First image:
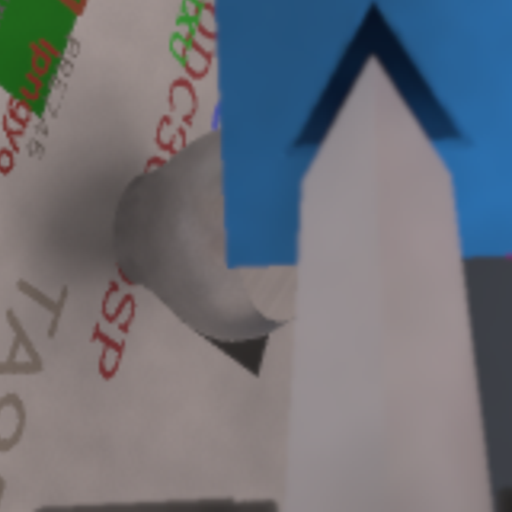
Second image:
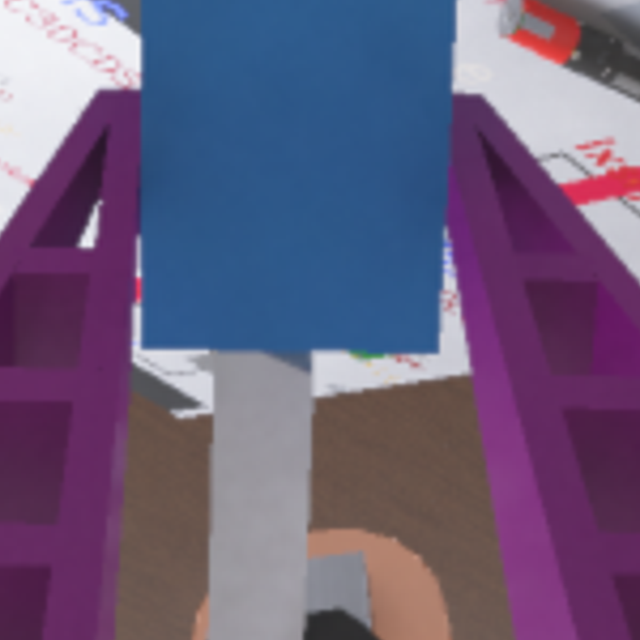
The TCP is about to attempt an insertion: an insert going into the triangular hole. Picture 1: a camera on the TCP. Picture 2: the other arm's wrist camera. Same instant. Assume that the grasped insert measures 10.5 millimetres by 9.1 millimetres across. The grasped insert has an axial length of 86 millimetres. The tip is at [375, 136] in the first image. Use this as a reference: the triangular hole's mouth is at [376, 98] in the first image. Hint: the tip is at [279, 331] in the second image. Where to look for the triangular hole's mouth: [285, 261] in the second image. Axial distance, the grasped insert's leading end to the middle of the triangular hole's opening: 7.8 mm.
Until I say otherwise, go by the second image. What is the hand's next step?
It's lined up and straight, so guide it straight in.
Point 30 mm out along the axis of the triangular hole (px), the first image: [384, 293]
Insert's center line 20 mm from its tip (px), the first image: [379, 268]
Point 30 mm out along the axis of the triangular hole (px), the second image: [278, 528]
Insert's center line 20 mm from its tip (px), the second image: [273, 508]
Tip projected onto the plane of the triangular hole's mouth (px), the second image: [280, 259]
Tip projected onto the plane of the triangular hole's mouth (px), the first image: [373, 93]
